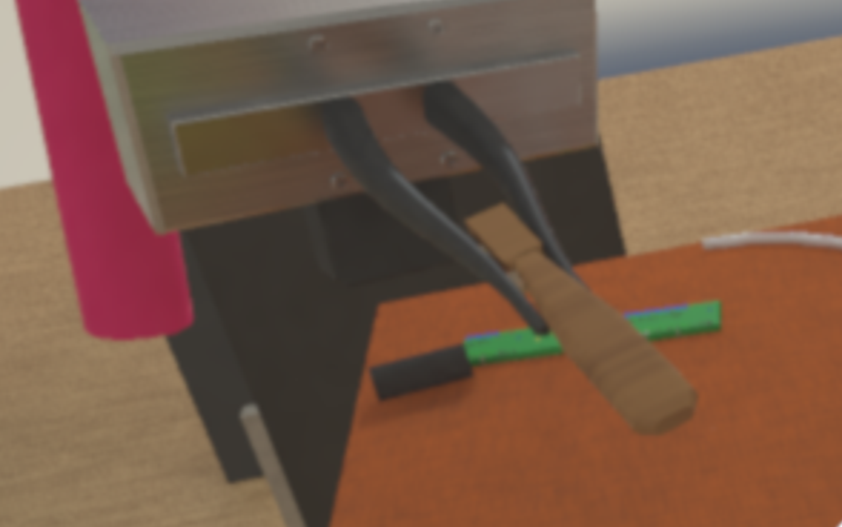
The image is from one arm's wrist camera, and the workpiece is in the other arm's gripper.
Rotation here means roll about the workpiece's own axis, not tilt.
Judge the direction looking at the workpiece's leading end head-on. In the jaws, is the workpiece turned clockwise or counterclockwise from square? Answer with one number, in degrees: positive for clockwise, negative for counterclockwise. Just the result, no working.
-13.0
